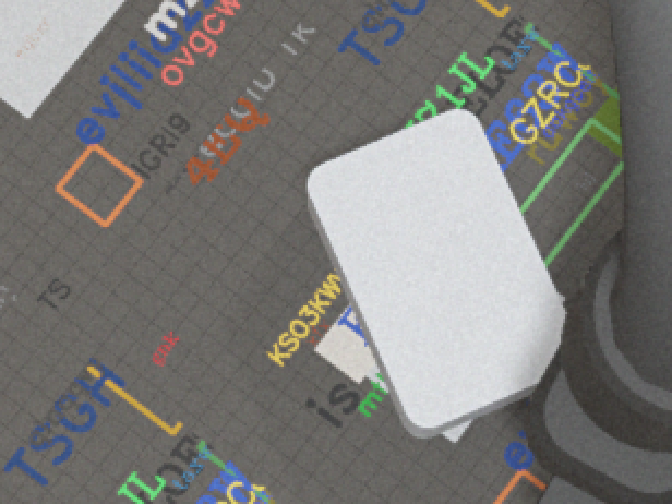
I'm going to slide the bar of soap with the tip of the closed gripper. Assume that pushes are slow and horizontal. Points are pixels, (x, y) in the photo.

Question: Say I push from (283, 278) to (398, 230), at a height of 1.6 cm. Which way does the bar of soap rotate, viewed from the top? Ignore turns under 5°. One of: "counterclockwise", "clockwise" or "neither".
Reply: clockwise
